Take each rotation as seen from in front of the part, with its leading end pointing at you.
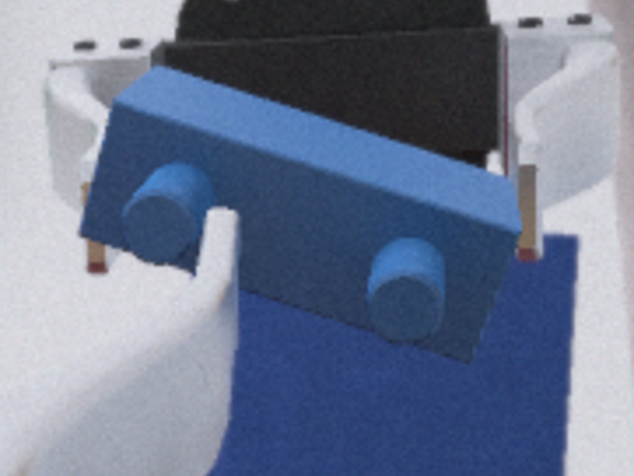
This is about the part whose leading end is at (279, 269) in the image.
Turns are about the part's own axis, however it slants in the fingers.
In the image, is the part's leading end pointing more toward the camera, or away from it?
Toward

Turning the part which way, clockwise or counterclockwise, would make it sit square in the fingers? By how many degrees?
Counterclockwise, 20°

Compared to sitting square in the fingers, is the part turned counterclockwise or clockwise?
Clockwise
